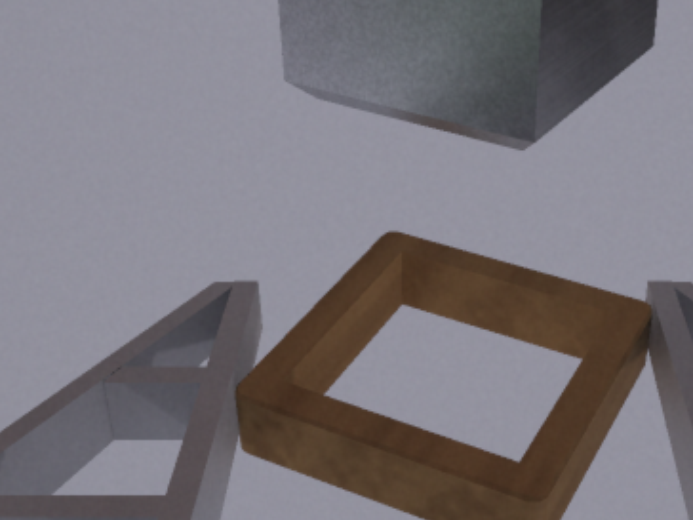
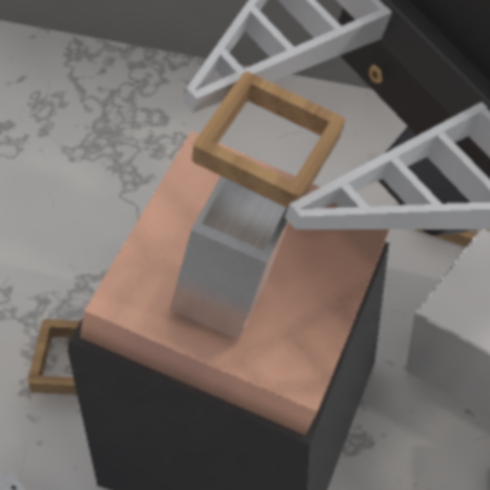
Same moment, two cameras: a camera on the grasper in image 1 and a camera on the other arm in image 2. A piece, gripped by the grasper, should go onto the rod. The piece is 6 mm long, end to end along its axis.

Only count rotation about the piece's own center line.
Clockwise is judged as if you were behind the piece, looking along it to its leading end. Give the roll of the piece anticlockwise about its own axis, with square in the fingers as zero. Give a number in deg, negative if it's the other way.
25.9
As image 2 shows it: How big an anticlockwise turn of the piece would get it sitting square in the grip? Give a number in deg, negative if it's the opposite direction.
-25.9
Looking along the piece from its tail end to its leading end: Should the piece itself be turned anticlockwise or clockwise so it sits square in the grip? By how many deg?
25.9° clockwise
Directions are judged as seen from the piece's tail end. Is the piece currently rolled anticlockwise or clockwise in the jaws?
anticlockwise
